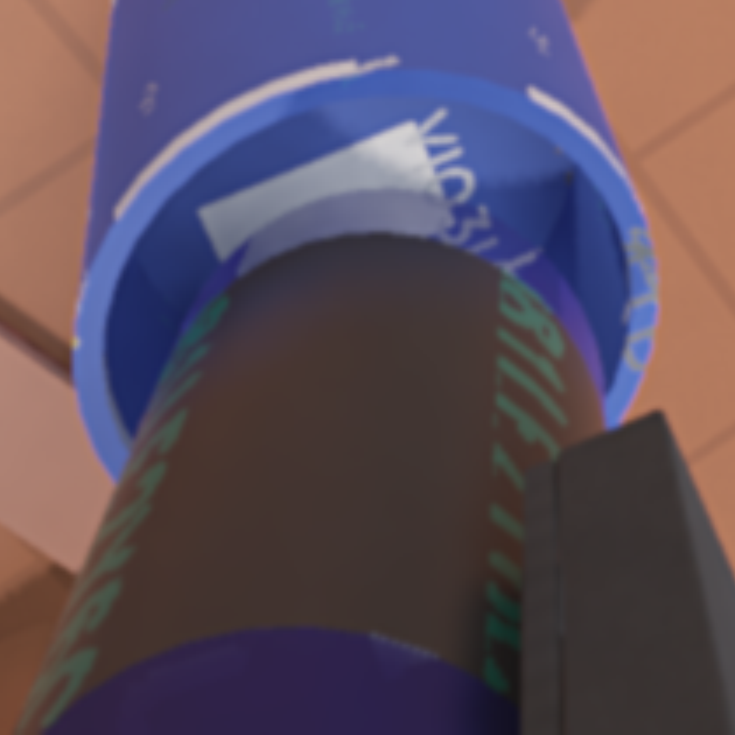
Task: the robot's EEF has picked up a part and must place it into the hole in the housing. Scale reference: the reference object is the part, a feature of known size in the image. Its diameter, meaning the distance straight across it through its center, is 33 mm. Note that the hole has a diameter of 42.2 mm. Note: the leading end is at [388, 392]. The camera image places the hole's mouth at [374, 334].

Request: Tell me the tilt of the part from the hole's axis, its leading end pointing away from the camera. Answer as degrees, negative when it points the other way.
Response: 14
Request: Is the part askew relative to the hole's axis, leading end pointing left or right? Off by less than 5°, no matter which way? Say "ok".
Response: right
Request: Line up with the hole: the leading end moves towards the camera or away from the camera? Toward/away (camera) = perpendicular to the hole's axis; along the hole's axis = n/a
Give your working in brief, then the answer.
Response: Leading end at [388, 392], hole at [374, 334]
Gap along the axis ≈ 5.3 mm
Pushed straight in, it lands at [382, 343]
Its miss has a component of 10.6 px away from the camera
Scale that way ≈ 10.74 px/mm
Offset = 10.6 / 10.74 = 1.0 mm
Answer: towards
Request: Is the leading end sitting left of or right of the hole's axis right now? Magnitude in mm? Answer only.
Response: 0.5 mm right
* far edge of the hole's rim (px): [403, 550]
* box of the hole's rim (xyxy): [102, 95, 631, 557]
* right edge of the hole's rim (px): [631, 279]
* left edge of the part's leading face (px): [201, 417]
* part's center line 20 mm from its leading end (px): [361, 561]
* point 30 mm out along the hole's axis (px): [419, 675]
